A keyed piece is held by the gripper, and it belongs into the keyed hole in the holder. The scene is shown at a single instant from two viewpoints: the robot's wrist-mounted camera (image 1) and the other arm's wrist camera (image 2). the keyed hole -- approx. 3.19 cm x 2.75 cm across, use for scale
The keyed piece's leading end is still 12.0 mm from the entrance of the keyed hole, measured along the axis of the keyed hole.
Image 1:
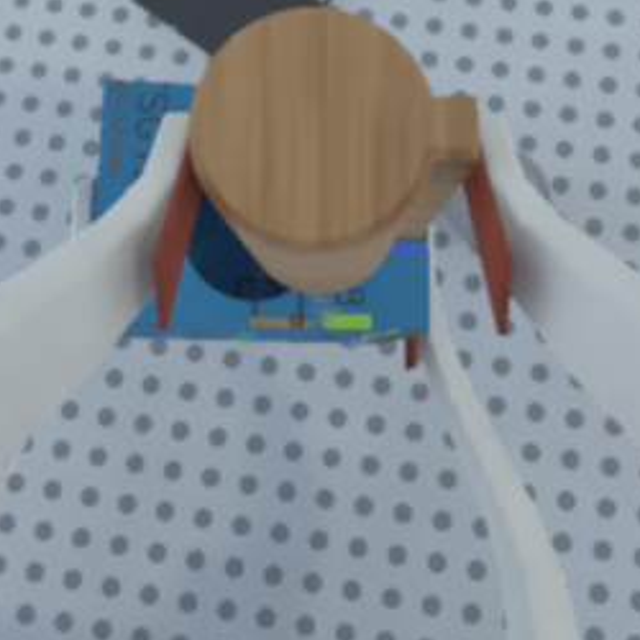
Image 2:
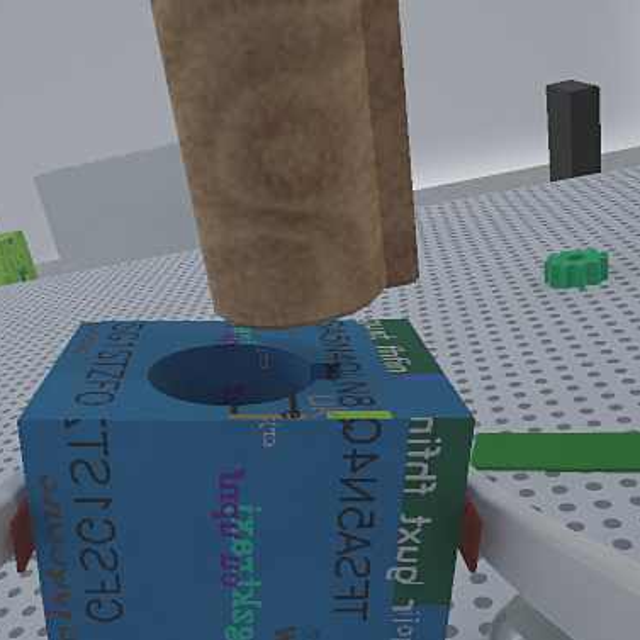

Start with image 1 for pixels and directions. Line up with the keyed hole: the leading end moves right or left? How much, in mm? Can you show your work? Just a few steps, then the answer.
Leading end at [320, 218], keyed hole at [254, 228]
Gap along the axis ≈ 12.0 mm
Pushed straight in, it lands at [310, 228]
Its miss has a component of 56.3 px right
Scale that way ≈ 5.17 px/mm
Offset = 56.3 / 5.17 = 10.9 mm
Answer: left, 10.9 mm
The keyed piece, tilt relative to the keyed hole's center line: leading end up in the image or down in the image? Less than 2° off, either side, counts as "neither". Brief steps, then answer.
Leading end at [320, 218]
50 mm back along its center line: [317, 175]
If it were straight, that would be at [378, 159]
The difference has a component of 16.6 px down in the image
At about 7.03 px/mm, that's 16.6 / 7.03 = 2.4 mm
Its tail end leans asin(2.4 / 50) = 3° that way, so its leading end points up in the image
Answer: up
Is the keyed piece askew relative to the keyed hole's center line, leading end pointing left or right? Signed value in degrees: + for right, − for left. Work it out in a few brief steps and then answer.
Leading end at [320, 218]
50 mm back along its center line: [317, 175]
If it were straight, that would be at [378, 159]
The difference has a component of 61.0 px left
At about 7.04 px/mm, that's 61.0 / 7.04 = 8.7 mm
Its tail end leans asin(8.7 / 50) = 10° that way, so its leading end points right
Answer: 10
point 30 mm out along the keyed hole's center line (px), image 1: [273, 200]
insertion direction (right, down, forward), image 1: [-0.15, 0.28, 0.95]
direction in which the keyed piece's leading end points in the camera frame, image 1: [0.02, 0.24, 0.97]
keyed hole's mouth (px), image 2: [231, 371]
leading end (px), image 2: [300, 298]
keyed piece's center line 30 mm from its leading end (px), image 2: [269, 95]
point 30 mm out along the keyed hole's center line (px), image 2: [229, 181]
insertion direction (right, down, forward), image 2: [0.01, 0.91, 0.41]
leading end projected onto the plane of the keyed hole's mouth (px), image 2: [298, 370]
